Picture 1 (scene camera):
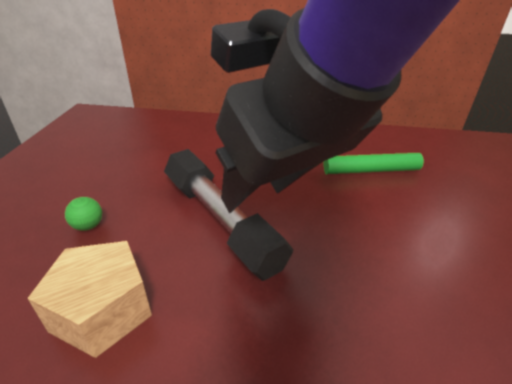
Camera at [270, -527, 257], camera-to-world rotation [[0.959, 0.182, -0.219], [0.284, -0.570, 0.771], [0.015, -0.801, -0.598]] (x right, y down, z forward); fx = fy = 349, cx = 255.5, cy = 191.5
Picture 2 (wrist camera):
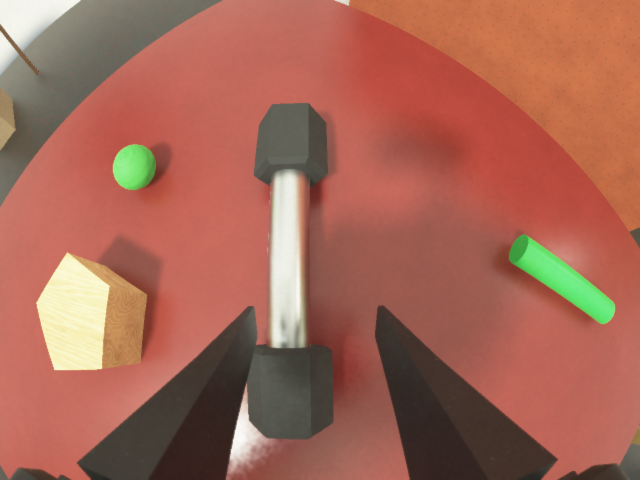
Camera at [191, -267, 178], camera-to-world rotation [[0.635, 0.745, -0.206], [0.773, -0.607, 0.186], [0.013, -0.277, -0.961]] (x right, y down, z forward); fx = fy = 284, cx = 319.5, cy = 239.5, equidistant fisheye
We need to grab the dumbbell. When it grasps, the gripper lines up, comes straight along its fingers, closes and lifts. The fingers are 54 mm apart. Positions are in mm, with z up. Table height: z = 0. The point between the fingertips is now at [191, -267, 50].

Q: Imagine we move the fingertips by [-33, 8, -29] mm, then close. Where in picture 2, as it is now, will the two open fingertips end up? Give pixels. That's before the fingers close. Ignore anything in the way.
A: [243, 266] and [338, 266]

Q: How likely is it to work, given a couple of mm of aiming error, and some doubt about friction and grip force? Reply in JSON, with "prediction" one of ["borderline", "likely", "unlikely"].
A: {"prediction": "likely"}
